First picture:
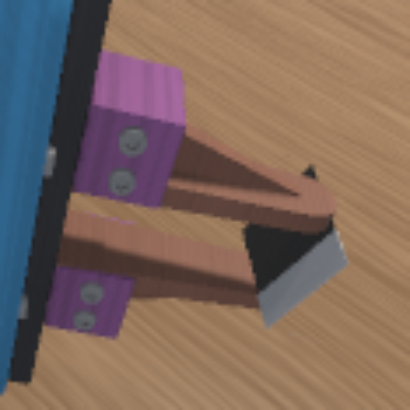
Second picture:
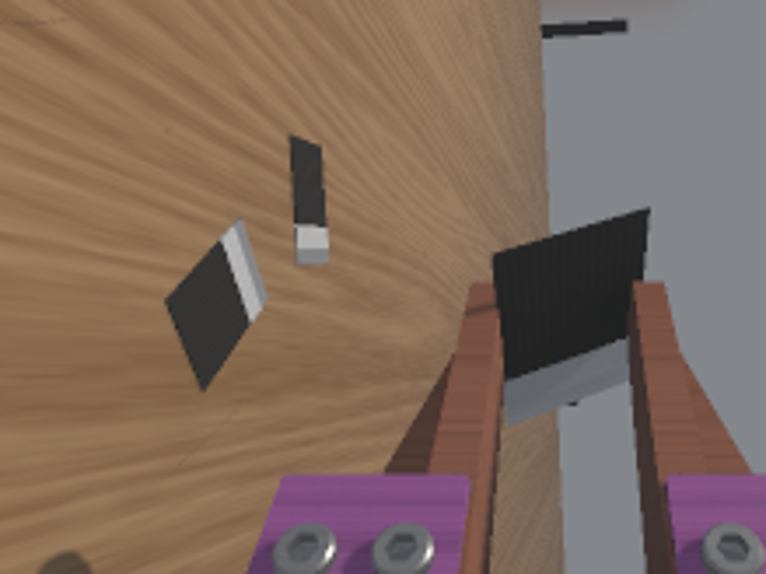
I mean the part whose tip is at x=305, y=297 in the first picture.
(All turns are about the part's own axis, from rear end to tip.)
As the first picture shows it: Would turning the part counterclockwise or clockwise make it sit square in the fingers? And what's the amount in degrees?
25° counterclockwise
